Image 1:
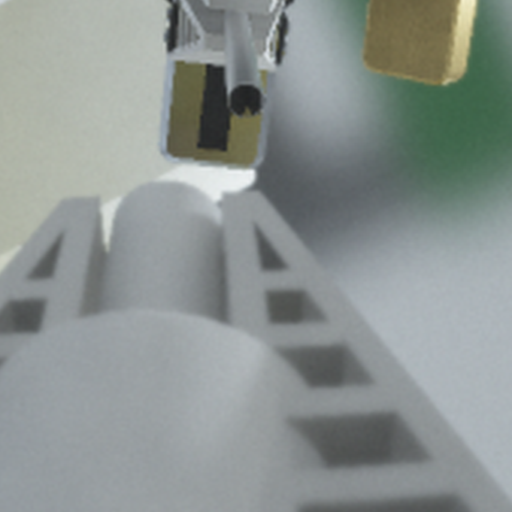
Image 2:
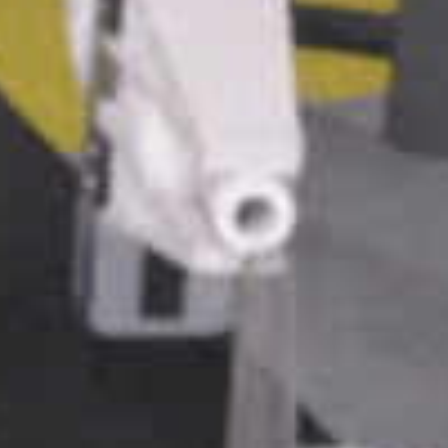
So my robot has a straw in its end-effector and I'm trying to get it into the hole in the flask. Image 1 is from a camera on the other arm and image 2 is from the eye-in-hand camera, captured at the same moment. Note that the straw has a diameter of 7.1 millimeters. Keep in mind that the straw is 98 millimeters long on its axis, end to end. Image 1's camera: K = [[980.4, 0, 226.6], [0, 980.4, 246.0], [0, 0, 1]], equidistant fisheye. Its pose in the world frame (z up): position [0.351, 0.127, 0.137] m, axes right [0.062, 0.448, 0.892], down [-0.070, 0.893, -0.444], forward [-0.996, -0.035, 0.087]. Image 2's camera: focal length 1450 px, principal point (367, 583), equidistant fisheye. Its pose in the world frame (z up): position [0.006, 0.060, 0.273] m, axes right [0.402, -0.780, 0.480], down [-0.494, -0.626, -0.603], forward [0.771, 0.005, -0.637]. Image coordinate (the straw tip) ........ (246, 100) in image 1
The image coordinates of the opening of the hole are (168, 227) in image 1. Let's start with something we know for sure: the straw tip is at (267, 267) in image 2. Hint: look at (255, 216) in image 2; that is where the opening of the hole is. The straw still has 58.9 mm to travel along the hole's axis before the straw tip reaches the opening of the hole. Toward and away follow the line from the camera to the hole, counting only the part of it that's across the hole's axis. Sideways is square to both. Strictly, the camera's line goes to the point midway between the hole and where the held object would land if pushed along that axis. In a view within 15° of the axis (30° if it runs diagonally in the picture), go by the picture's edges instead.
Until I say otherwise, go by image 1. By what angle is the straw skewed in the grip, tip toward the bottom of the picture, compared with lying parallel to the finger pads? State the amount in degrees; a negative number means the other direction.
0
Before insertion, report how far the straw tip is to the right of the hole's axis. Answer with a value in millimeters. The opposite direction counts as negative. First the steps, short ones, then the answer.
Tip at (246, 100), hole at (168, 227)
Gap along the axis ≈ 58.9 mm
Pushed straight in, it lands at (256, 283)
Its miss has a component of 88.8 px to the right
Scale that way ≈ 7.6 px/mm
Offset = 88.8 / 7.6 = 11.7 mm
Answer: 11.7
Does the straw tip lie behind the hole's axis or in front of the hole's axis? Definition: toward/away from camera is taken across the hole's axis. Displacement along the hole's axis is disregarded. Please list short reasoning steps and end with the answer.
Image 1: tip at (246, 100), hole at (168, 227)
Image 2: tip at (267, 267), hole at (255, 216)
Let g be the gap along the axis, d the offset away from image 1's camera, and s the offset to the right in image 1
s ≈ 11.7 mm
In image 1 it looks 24.7 mm out along the axis: 0.53 g - 0.84 d + 0.07 s = 24.7
In image 2 it looks -1.8 mm across the axis (right is positive): -0.87 d + 0.5 s = -1.8
Solving: g = 59.0 mm, d = 8.8 mm
Answer: Behind
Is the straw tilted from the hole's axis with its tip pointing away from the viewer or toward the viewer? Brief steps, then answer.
Tip at (246, 100)
50 mm back along its center line: (239, 49)
If it were straight, that would be at (240, 11)
The difference has a component of 36.8 px away from the viewer
At about 3.99 px/mm, that's 36.8 / 3.99 = 9.2 mm
Its tail end leans asin(9.2 / 50) = 11° that way, so its tip points toward the viewer
Answer: Toward
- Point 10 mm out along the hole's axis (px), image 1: (171, 188)
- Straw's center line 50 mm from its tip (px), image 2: (262, 426)
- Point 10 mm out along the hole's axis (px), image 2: (264, 234)
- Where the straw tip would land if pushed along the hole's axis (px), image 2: (209, 154)
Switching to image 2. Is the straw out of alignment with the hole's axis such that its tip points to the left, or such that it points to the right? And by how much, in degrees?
Right, 9°
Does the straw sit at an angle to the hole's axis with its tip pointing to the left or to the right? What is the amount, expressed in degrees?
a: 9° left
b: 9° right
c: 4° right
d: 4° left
b
